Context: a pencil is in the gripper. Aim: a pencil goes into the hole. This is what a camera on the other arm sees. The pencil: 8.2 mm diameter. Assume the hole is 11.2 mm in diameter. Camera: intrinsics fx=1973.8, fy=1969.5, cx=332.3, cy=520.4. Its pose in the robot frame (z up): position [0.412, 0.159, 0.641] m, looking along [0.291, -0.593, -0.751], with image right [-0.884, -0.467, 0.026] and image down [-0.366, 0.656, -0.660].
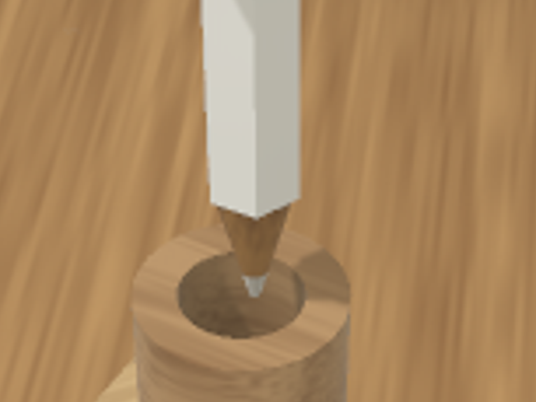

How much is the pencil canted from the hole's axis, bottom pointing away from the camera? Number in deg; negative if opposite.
3
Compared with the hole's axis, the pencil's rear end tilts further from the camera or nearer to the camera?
Nearer
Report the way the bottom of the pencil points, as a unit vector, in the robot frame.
[0.02, -0.06, -1.00]
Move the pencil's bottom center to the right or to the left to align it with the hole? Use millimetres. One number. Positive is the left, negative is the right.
1.2
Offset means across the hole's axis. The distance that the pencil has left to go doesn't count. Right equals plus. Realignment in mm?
-1.2 mm
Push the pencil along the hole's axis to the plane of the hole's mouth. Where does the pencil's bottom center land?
(255, 296)
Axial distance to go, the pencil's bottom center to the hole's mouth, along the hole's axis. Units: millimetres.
0.2 mm
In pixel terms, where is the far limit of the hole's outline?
(241, 251)
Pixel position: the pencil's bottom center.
(255, 294)
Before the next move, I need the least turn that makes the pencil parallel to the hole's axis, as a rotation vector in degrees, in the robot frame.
[3, 1, 0]
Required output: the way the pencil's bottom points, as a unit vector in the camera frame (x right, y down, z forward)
[-0.02, 0.61, 0.79]
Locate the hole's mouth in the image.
(241, 294)
